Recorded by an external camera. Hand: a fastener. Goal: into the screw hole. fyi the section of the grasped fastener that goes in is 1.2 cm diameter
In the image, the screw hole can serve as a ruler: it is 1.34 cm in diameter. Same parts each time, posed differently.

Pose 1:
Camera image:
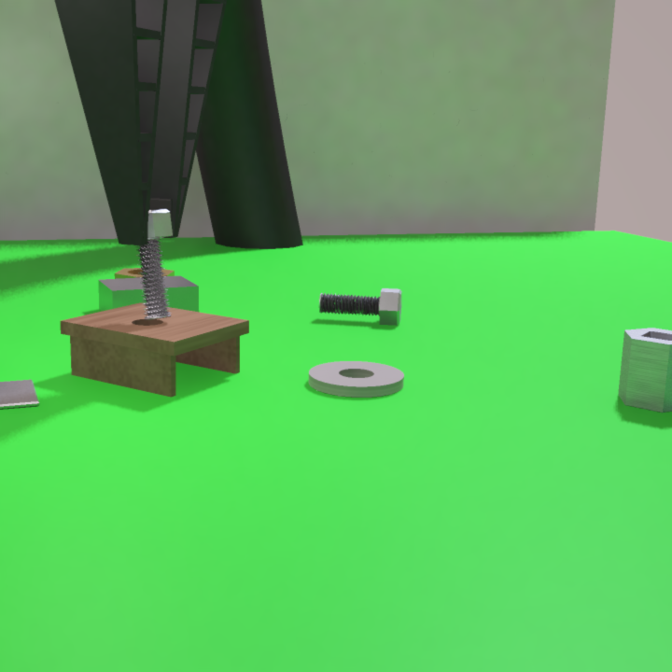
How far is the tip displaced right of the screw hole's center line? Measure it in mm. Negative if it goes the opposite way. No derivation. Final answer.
4.4
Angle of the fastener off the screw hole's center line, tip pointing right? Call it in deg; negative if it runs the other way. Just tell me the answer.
6
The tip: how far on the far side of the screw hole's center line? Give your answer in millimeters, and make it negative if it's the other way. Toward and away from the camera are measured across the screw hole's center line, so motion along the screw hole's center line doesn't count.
-2.4
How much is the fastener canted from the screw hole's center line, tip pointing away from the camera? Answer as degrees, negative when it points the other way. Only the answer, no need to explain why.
-9

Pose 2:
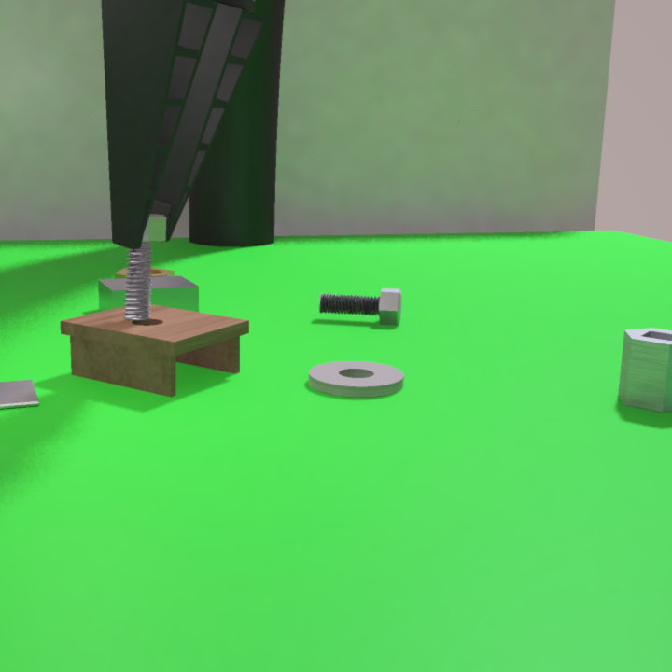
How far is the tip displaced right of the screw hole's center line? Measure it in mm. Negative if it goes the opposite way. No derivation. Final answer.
-4.4
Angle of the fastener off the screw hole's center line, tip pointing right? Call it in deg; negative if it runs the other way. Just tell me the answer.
-3
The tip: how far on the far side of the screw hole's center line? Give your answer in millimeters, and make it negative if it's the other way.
2.4
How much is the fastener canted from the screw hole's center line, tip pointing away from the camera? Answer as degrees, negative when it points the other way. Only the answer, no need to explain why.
-6

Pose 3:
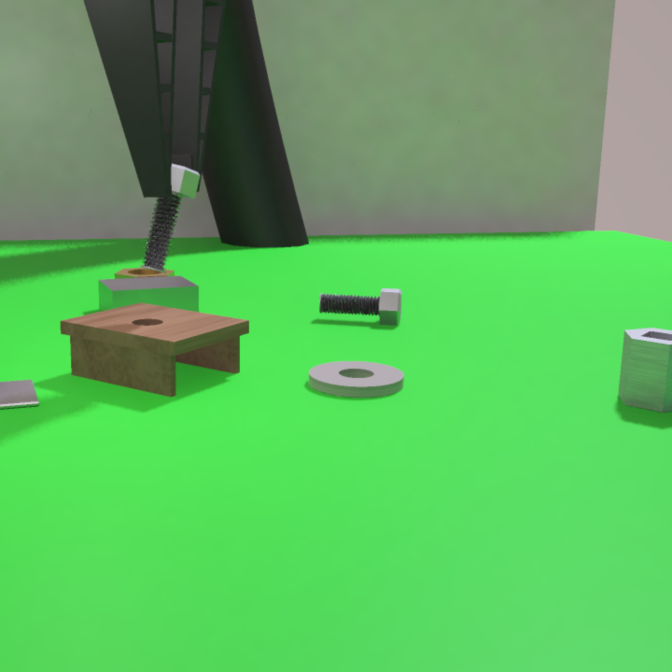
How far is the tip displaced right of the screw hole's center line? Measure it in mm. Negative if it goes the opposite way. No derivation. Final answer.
2.6
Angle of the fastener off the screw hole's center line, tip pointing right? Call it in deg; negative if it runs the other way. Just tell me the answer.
-14
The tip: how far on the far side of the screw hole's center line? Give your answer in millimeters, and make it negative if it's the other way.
4.8
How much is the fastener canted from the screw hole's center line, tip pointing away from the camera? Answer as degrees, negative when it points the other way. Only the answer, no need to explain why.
-10

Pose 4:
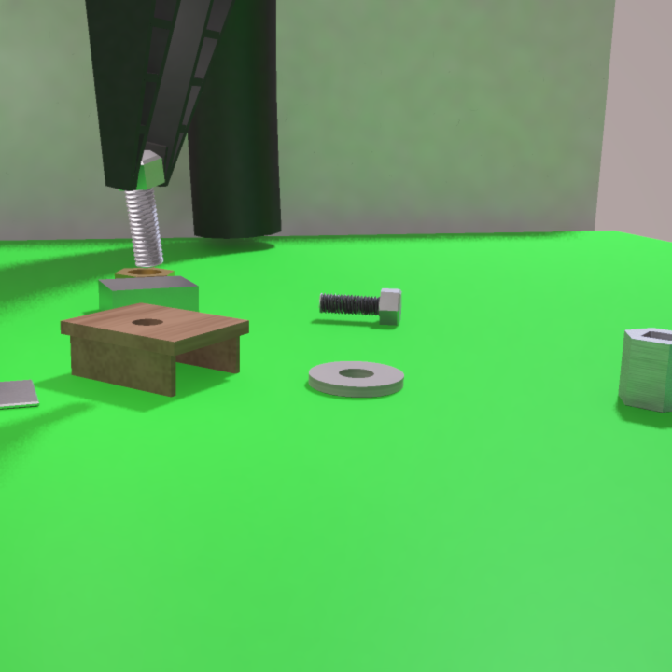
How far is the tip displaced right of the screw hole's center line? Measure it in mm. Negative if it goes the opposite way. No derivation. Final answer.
1.4
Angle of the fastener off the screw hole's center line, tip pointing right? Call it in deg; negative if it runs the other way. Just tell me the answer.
7
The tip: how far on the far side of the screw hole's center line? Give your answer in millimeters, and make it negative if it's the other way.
-8.4
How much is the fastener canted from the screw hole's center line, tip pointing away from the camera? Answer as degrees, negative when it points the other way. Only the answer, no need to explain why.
11

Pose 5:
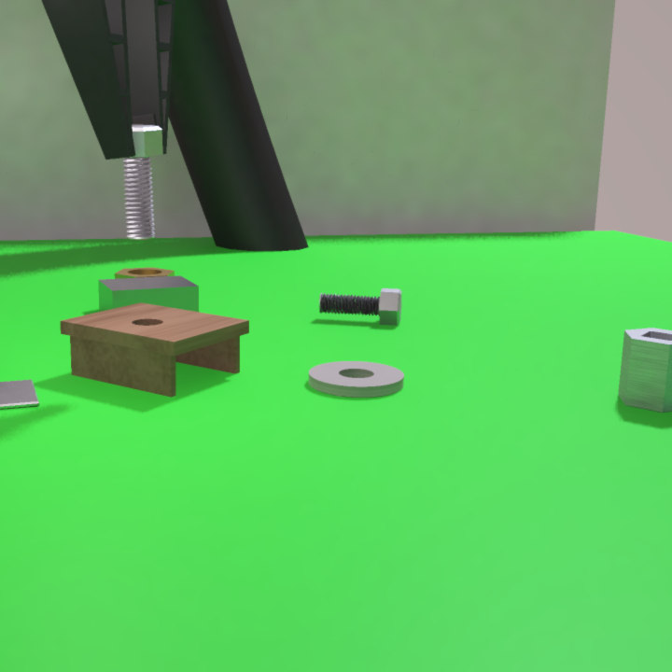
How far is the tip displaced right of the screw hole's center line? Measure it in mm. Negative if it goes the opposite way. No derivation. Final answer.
-2.1
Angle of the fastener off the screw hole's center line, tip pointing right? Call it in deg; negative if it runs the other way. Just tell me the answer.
2
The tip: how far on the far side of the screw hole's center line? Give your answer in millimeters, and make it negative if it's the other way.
-3.8
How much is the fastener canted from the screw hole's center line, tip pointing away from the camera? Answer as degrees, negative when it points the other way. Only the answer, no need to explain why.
3

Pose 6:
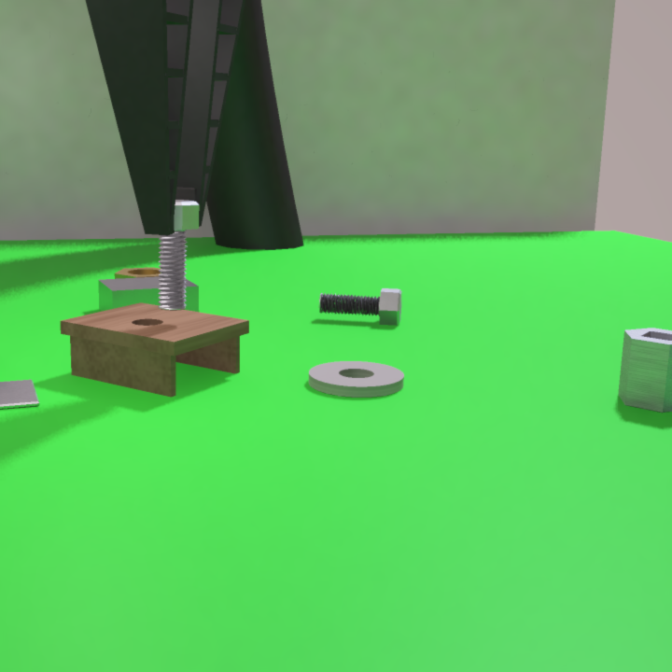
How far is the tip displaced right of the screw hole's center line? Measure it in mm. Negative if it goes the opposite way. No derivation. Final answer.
10.5
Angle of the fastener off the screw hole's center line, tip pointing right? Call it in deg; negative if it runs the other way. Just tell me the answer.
-1
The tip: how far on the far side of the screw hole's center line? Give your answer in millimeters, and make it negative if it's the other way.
-6.0
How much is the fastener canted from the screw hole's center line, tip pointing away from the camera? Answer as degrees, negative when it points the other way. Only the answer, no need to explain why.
-2

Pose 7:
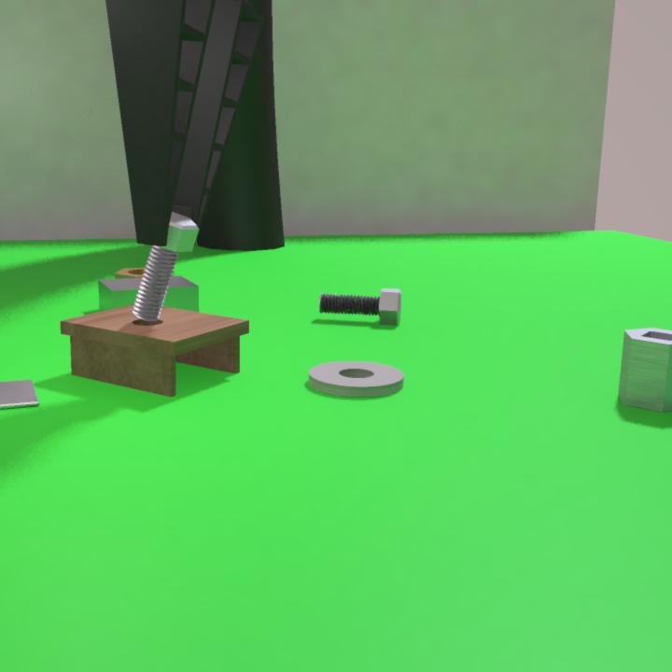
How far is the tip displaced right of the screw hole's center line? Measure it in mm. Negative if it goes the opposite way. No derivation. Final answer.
-1.1
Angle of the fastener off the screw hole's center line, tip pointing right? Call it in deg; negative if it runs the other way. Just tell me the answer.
-17
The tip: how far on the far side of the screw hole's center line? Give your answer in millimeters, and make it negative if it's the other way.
-1.7
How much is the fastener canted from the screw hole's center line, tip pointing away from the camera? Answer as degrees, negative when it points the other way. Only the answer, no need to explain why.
9
